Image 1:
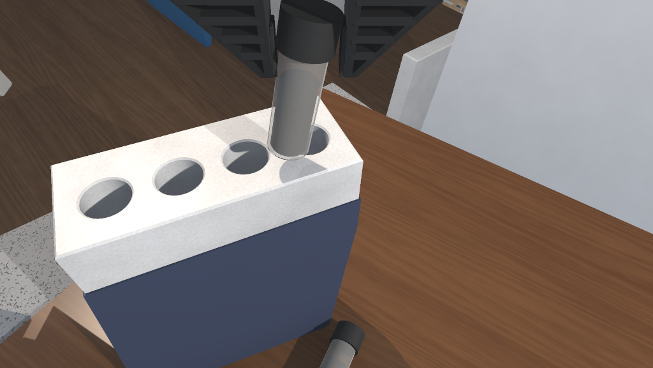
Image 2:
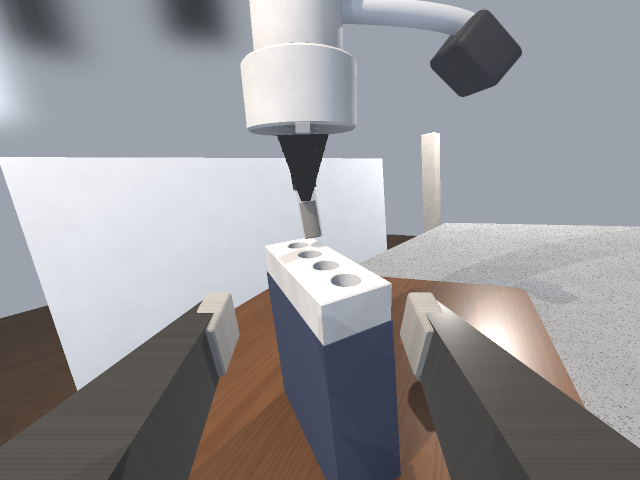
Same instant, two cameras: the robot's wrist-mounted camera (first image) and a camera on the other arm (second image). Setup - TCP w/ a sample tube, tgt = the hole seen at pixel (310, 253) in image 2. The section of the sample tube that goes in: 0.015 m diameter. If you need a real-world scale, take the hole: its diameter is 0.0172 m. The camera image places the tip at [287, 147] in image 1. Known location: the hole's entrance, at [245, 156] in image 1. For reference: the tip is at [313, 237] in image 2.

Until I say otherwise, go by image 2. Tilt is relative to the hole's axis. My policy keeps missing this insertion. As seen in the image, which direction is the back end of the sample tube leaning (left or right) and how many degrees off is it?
Left, 6 degrees
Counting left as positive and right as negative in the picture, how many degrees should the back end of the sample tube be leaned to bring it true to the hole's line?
-6°
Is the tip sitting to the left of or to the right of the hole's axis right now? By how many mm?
3 mm right
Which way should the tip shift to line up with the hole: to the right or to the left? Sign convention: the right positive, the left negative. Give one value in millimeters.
-3
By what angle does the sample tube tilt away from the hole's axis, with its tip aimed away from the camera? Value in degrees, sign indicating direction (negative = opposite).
-10
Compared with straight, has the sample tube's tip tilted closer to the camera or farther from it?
Closer to the camera.
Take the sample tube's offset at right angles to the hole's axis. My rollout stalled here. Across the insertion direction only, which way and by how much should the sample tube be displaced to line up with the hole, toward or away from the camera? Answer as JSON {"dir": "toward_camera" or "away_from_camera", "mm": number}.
{"dir": "toward_camera", "mm": 16}
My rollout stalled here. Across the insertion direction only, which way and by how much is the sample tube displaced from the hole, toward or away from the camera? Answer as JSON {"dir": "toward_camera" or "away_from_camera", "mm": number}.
{"dir": "away_from_camera", "mm": 16}
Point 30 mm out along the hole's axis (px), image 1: [234, 91]
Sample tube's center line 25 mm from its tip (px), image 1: [298, 87]
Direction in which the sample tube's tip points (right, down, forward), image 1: [-0.20, 0.71, 0.67]
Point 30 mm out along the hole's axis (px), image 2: [307, 213]
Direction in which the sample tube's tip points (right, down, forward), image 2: [0.17, 0.98, 0.12]
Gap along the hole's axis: 8 mm
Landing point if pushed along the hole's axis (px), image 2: [314, 246]
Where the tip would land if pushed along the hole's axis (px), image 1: [288, 162]
